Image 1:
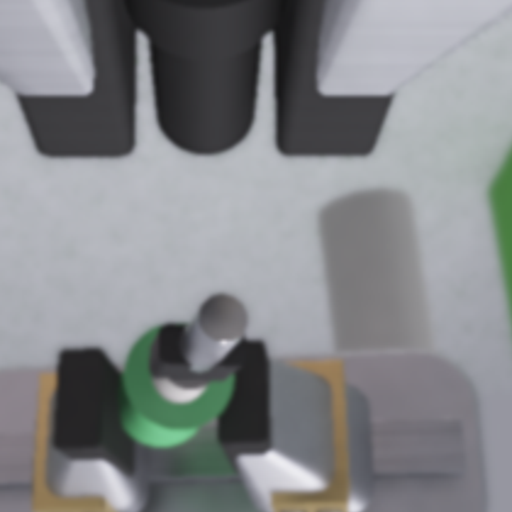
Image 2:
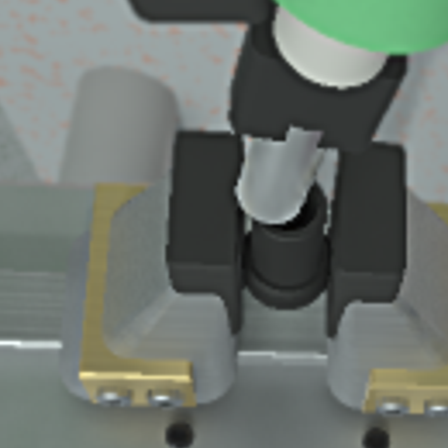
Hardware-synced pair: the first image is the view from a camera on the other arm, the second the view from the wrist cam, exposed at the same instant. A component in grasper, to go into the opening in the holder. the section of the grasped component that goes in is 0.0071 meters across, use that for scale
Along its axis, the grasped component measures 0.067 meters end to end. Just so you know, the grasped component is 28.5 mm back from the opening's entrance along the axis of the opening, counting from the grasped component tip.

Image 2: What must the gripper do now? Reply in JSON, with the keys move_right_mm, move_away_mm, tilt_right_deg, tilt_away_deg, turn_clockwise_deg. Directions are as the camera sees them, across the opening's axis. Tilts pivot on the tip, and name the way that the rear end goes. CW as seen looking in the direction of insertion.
{"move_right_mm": 2.3, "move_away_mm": 11.9, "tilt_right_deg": -10, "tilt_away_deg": -4, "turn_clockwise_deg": 0}
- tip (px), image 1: (223,317)
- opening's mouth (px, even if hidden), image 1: (205,112)
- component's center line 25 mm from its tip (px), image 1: (193,357)
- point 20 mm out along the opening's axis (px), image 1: (205,204)
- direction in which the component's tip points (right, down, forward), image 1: [0.18, -0.14, -0.97]
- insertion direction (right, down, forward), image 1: [0.01, -0.22, -0.98]
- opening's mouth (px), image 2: (289,204)
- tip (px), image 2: (269,194)
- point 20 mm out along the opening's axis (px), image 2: (293,132)
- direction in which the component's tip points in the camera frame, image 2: [-0.31, 0.33, 0.89]
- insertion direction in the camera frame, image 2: [-0.14, 0.28, 0.95]
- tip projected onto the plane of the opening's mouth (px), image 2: (268,289)
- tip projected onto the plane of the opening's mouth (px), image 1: (229,221)
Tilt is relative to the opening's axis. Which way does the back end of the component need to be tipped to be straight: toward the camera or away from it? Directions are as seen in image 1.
The back end needs to be tipped toward the camera.
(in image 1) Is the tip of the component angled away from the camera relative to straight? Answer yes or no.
no
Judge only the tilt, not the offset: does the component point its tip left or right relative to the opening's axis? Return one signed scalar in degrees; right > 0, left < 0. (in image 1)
+10
